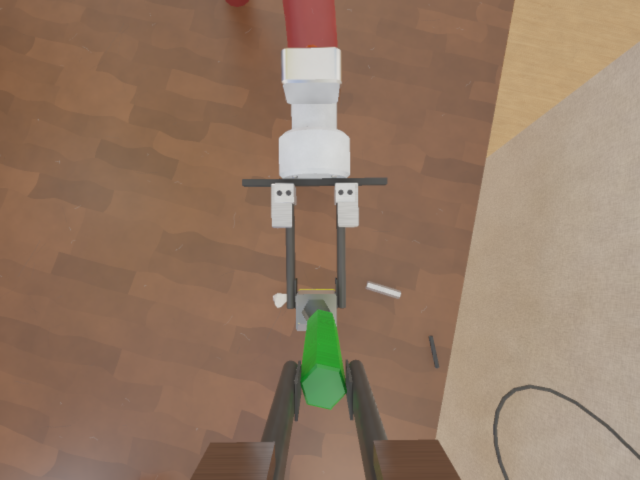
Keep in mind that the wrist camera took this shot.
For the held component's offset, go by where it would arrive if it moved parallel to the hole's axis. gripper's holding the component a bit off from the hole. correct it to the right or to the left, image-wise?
to the left

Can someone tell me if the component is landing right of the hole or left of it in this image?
It's landing right of it.

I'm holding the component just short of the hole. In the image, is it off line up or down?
down

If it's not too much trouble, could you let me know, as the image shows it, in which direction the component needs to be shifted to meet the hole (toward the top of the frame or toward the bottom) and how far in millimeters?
Toward the top of the frame, 2.0 mm

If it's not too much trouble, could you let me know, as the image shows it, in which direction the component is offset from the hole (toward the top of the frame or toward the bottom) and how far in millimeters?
Toward the bottom of the frame, 2.0 mm

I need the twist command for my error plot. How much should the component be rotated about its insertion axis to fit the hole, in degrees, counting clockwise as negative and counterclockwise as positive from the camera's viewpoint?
13.9°

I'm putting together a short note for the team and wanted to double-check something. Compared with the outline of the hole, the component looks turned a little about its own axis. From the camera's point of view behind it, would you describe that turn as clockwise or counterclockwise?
Clockwise

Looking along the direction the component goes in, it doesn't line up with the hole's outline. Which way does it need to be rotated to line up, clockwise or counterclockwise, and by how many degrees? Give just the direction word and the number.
counterclockwise 13.9

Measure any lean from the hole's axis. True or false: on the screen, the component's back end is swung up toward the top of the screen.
False

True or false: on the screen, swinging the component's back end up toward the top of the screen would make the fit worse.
False

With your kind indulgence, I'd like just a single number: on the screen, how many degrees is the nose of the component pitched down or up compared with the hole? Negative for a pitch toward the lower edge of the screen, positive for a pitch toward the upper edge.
+2.1°
